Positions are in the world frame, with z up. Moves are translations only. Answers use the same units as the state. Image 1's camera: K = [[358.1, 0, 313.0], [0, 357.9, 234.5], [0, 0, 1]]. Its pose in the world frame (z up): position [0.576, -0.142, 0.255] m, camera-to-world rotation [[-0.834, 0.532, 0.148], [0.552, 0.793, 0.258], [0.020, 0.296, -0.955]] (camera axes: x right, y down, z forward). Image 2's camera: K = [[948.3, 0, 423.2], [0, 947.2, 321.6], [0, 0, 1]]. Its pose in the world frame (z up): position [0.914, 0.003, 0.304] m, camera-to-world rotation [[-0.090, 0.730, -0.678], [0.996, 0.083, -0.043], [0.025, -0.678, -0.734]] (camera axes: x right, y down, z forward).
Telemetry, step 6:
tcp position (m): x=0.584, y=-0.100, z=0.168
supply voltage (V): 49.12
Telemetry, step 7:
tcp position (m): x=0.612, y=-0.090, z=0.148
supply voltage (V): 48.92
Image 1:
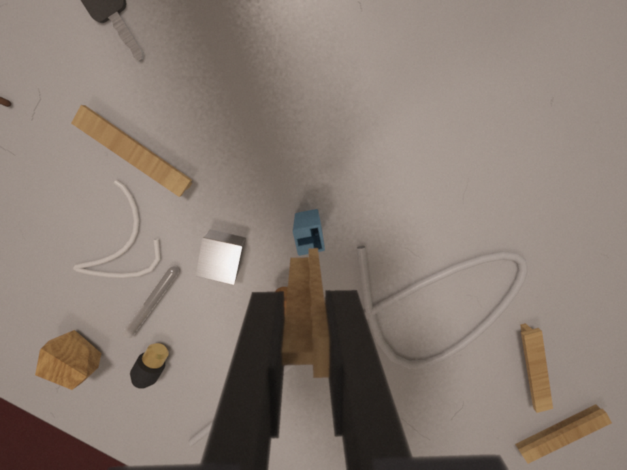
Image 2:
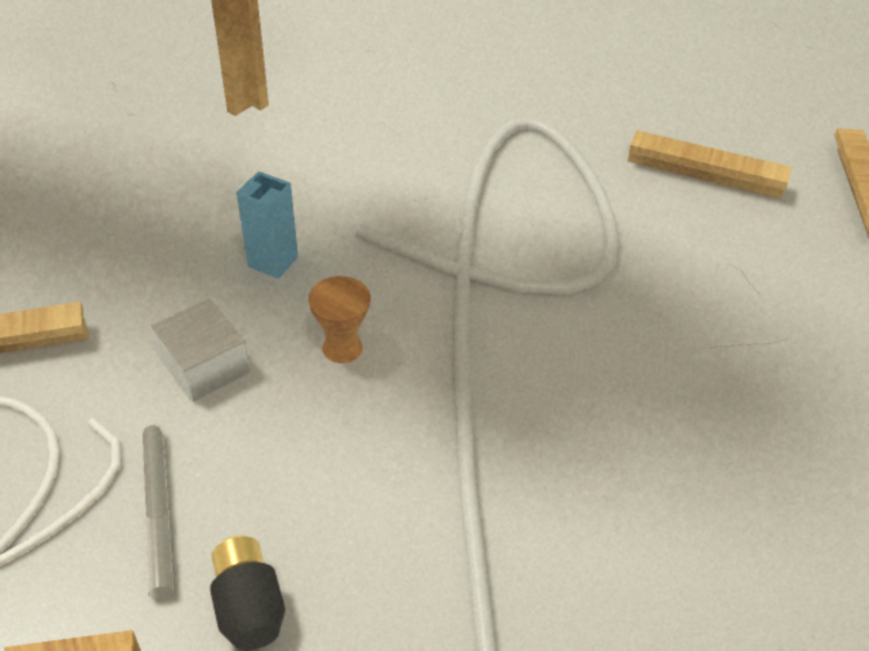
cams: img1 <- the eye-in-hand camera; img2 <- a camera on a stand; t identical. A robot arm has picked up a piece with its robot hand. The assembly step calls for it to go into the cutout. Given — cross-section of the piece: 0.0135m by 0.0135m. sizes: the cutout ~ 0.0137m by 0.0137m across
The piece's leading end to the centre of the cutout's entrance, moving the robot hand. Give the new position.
x=0.611, y=-0.087, z=0.108
